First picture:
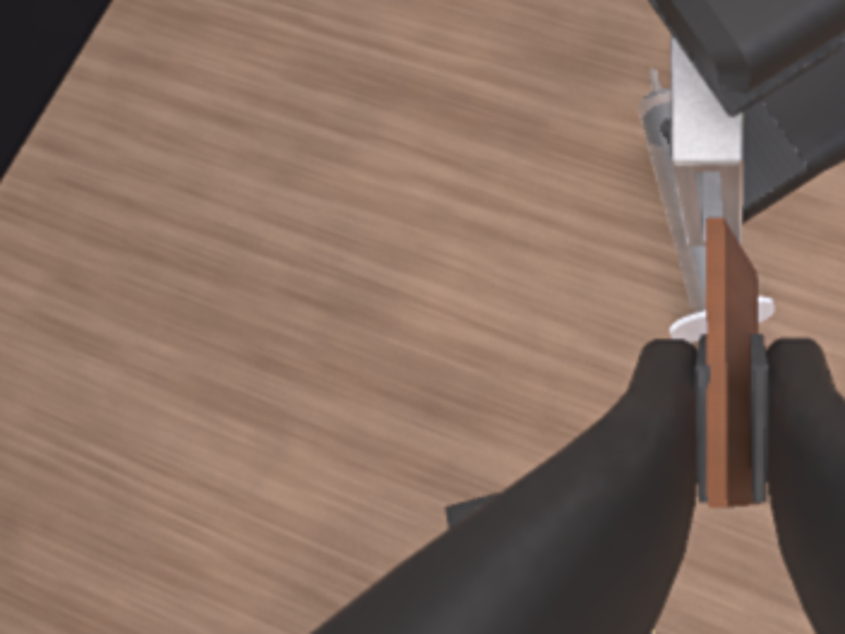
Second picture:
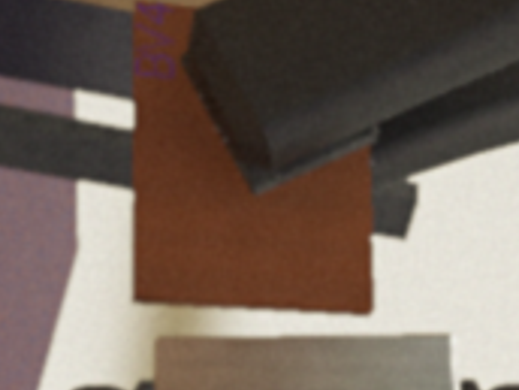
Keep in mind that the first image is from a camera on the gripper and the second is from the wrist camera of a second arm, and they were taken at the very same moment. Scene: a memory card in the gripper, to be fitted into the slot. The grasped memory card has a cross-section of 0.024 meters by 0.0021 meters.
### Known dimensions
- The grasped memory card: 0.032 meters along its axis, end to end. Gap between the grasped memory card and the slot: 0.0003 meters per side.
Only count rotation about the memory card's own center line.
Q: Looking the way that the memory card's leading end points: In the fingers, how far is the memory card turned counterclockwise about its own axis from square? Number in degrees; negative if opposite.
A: 10.3
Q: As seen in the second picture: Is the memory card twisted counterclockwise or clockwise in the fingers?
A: Clockwise
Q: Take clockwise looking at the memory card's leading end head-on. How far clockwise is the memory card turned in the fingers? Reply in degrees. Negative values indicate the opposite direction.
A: 10.3
